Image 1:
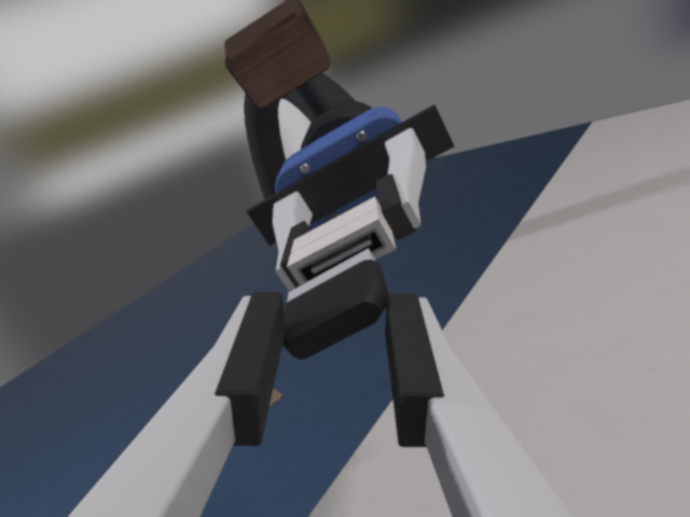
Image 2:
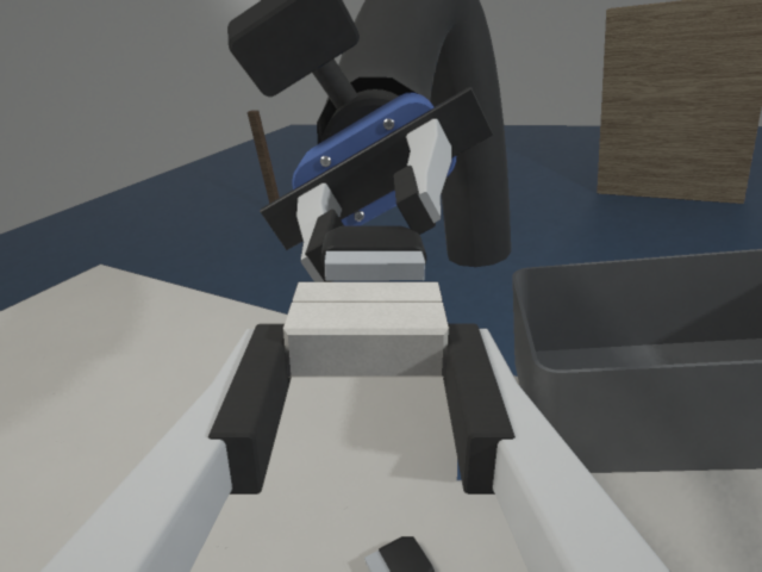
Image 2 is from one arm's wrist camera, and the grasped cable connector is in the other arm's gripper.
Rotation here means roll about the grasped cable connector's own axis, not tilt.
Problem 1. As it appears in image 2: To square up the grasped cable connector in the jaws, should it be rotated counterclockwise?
Yes
